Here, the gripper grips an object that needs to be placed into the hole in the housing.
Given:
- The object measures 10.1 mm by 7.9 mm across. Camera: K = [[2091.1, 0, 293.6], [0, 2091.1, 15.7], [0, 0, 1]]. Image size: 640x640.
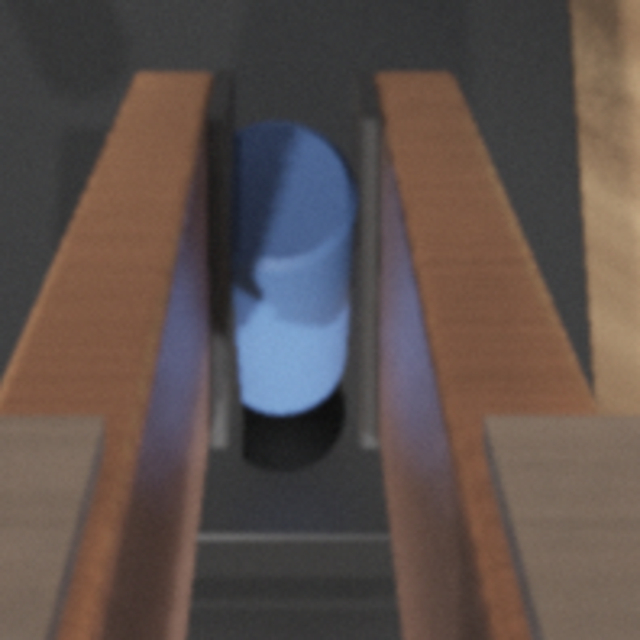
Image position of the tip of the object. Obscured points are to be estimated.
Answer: (280, 351)

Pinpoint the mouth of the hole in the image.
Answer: (281, 408)

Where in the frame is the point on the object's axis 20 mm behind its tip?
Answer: (278, 269)

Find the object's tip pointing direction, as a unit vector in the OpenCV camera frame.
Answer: [0.00, 0.43, 0.90]

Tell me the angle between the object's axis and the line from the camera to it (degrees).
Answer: 16

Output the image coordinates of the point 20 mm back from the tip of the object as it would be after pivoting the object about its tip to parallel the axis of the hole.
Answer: (279, 269)

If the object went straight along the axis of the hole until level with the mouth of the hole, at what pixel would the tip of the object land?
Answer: (281, 405)
